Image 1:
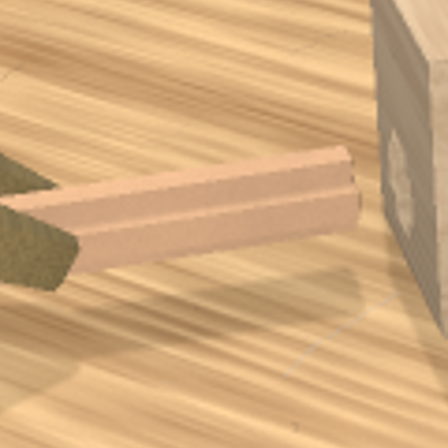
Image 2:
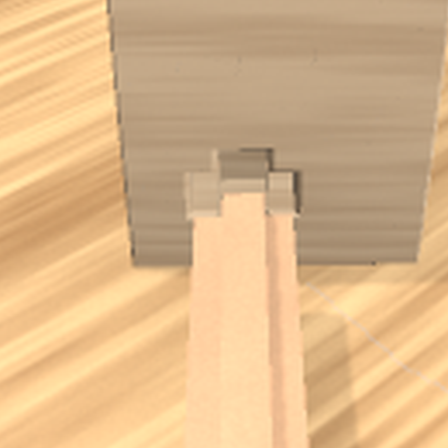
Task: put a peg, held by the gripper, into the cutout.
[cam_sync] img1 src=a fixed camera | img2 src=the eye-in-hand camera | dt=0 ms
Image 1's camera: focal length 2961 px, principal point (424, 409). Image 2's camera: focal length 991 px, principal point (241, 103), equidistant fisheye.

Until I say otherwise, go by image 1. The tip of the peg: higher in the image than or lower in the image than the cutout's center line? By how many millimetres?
0.7 mm higher

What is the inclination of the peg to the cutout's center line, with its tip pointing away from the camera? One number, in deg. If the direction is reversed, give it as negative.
0.1

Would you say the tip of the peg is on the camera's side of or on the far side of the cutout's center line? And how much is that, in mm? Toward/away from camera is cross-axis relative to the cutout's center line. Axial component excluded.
0.4 mm to the camera's side
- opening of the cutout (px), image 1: (400, 183)
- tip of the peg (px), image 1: (351, 187)
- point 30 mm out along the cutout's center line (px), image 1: (243, 208)
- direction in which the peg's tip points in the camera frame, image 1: [0.97, -0.16, 0.18]
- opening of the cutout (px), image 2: (243, 195)
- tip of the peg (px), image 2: (243, 229)
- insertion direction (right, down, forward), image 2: [0.00, -0.57, 0.82]
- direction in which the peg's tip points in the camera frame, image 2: [-0.01, -0.56, 0.83]
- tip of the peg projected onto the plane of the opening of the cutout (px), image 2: (243, 191)
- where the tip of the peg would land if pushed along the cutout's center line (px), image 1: (400, 180)
